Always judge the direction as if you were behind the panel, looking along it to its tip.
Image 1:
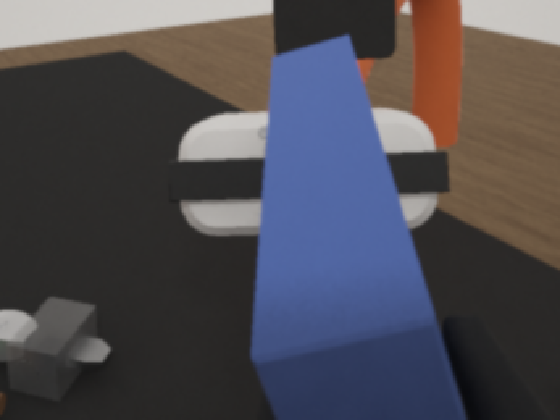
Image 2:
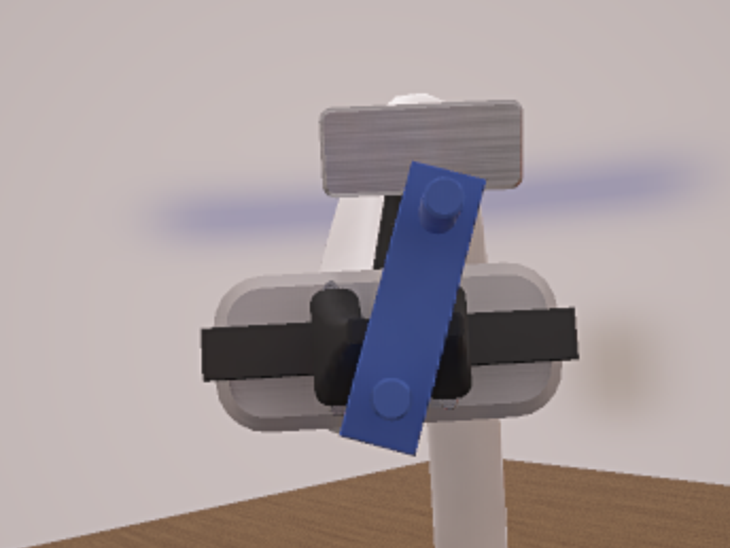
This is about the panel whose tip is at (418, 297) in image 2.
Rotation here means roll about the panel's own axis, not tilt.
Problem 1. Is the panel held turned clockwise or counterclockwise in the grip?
Counterclockwise
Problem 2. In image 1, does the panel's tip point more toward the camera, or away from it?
Away
